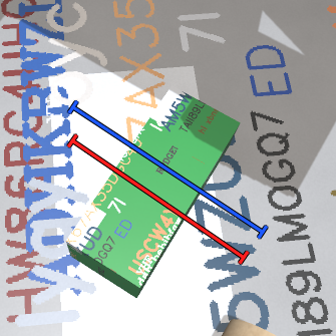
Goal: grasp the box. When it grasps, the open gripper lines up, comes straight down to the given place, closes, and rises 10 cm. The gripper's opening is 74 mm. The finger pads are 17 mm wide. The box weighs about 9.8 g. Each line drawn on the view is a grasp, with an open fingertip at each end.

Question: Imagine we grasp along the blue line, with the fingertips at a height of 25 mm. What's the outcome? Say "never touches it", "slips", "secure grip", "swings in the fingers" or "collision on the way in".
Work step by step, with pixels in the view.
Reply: Open fingertips: (72, 107) and (262, 231)
Way in: clear.
Between the pads: nothing. They close 4 mm short of it.
Answer: never touches it
